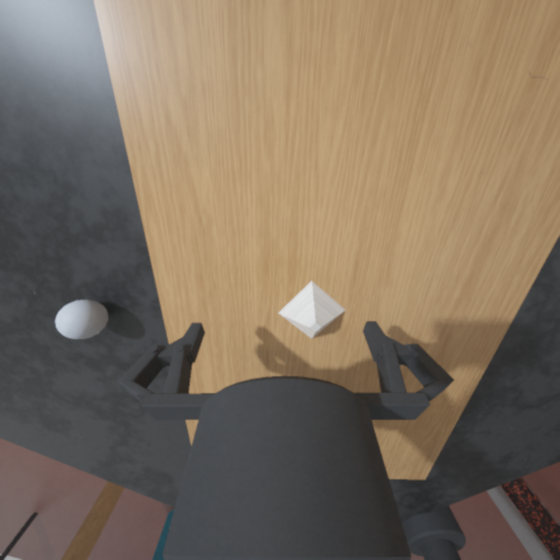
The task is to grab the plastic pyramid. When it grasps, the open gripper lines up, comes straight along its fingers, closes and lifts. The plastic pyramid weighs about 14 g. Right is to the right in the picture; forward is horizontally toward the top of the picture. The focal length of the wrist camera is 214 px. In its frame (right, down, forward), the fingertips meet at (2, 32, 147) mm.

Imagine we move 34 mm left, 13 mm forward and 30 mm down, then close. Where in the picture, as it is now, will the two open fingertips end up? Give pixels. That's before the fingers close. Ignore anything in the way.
(171, 291) and (310, 289)

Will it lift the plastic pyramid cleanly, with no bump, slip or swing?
No.
